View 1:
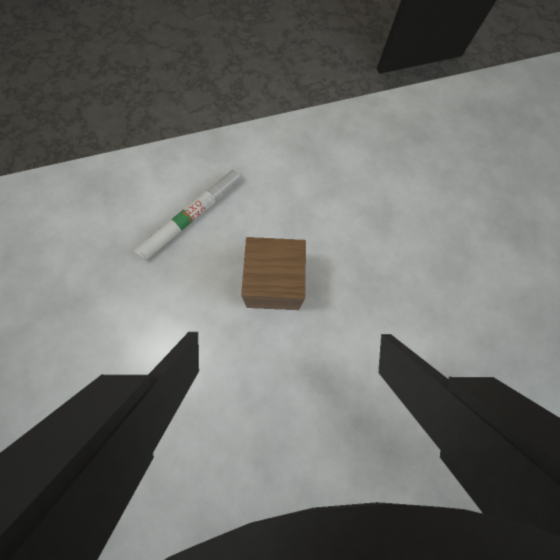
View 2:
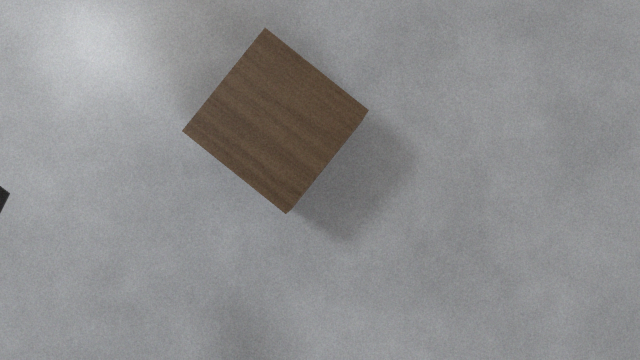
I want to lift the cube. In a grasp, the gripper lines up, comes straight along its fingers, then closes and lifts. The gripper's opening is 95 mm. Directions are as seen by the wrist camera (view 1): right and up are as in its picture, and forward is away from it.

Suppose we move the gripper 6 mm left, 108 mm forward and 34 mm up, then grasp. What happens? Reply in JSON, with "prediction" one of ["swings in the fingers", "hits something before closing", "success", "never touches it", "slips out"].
{"prediction": "success"}

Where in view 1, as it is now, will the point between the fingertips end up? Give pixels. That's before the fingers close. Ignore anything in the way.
(278, 284)

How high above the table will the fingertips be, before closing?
38 mm

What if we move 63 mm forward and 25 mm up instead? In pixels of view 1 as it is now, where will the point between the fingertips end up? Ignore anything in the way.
(287, 297)

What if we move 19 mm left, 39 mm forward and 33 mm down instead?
(259, 385)
